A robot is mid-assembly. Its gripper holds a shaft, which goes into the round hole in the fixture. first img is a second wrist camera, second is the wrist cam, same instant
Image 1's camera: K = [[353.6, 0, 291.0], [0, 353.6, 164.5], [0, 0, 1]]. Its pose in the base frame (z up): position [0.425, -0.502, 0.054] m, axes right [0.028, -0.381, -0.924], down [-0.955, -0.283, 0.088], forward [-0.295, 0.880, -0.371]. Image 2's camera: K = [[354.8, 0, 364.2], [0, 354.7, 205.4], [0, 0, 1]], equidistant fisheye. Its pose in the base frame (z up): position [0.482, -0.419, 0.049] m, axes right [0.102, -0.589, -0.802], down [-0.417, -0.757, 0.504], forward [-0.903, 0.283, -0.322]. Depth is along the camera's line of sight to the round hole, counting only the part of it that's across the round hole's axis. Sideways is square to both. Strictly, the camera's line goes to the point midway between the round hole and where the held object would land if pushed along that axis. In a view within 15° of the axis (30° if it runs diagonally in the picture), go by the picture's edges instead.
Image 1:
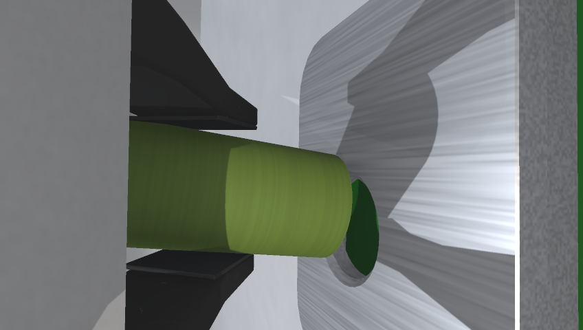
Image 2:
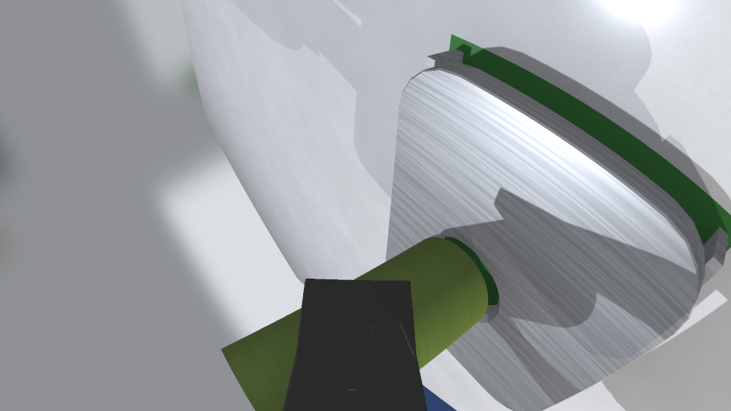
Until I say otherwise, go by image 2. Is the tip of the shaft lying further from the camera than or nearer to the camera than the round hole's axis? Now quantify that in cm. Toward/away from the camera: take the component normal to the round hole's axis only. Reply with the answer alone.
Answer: Nearer, 0.64 cm
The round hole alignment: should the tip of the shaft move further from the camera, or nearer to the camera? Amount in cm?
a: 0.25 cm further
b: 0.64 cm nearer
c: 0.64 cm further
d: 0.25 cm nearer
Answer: c
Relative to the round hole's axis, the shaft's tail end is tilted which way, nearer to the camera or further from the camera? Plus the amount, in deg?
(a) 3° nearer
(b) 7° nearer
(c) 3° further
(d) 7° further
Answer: b
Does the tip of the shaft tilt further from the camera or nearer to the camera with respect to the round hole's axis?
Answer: Further
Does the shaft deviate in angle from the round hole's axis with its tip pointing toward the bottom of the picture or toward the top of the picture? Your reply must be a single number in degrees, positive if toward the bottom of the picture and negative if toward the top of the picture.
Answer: 1
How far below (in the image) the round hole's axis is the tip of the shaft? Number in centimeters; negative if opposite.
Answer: -0.15
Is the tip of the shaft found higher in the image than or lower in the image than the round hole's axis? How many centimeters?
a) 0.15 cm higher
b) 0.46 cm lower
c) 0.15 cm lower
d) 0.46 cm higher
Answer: a
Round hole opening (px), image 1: [344, 227]
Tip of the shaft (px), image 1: [323, 204]
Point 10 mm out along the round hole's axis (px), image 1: [313, 228]
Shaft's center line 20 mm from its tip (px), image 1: [256, 196]
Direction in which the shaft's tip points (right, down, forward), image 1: [0.91, 0.15, 0.38]
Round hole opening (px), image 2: [459, 280]
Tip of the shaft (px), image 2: [448, 282]
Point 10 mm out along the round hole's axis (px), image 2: [436, 297]
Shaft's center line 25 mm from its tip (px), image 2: [382, 327]
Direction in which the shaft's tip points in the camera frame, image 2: [0.79, -0.35, 0.50]
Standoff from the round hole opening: 0.70 cm
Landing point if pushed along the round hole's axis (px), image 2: [464, 269]
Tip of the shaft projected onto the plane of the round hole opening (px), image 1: [345, 204]
